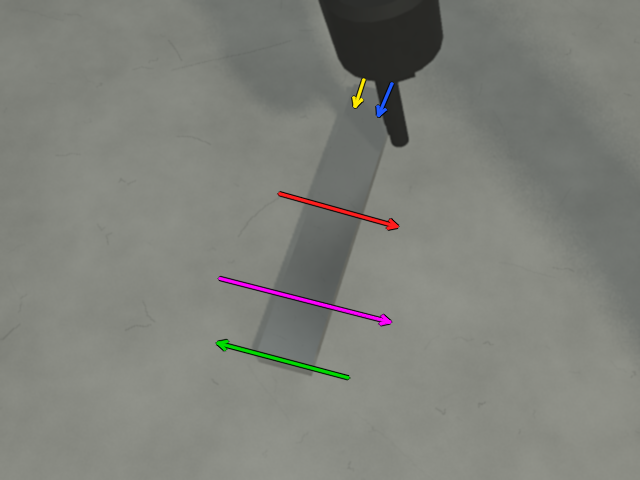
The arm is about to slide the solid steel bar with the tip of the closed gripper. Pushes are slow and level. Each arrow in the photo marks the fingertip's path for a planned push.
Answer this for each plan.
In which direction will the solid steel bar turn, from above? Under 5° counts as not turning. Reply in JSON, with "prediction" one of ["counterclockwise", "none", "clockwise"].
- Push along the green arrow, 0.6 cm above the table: {"prediction": "clockwise"}
